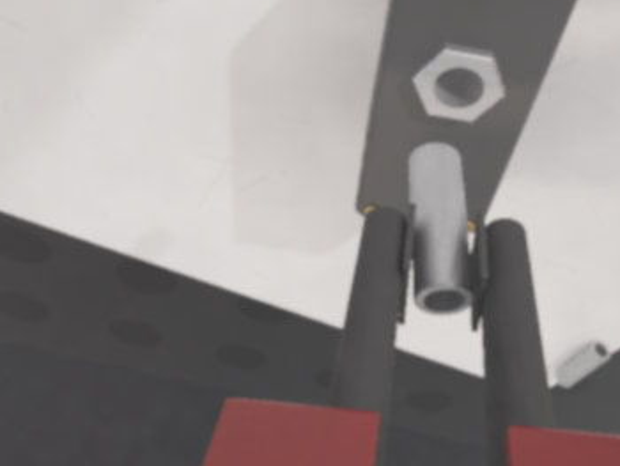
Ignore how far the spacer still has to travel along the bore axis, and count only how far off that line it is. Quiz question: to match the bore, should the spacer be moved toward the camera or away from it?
Away from it
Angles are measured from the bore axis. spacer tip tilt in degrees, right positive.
-4
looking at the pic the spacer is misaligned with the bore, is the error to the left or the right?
to the left
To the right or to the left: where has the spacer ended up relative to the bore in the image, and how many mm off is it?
To the left, 5.0 mm
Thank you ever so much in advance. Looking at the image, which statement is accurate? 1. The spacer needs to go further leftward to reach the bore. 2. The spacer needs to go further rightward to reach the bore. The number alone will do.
2
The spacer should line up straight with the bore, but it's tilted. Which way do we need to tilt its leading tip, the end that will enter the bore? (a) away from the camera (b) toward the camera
a
